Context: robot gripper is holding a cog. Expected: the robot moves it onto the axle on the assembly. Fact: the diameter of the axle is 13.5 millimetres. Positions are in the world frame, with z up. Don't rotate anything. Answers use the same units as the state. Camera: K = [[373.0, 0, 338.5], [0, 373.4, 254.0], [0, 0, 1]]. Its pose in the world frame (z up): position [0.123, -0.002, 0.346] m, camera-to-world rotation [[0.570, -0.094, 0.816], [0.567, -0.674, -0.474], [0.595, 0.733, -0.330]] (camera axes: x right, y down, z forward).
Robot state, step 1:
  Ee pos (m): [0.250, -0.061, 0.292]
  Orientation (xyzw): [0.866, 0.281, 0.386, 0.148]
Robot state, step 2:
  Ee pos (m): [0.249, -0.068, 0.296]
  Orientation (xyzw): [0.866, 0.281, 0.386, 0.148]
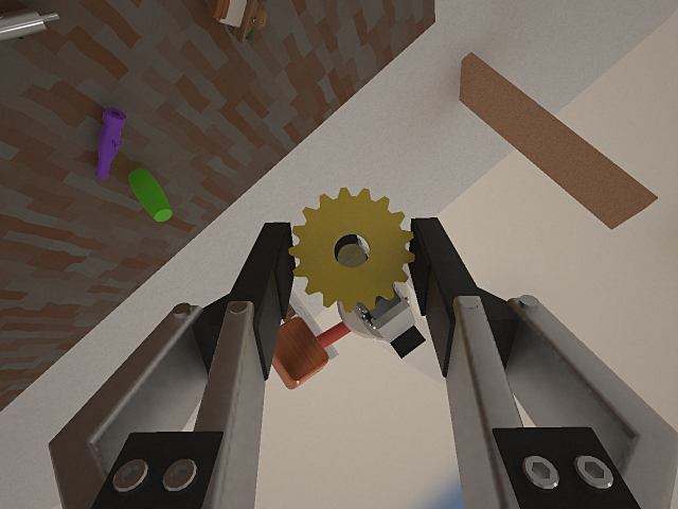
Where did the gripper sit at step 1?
[0.250, -0.061, 0.292]
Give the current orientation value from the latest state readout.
[0.866, 0.281, 0.386, 0.148]
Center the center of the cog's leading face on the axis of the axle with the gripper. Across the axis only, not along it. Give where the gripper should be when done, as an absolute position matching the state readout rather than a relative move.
[0.249, -0.068, 0.296]
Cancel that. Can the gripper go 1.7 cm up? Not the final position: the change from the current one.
[0.000, 0.000, 0.017]
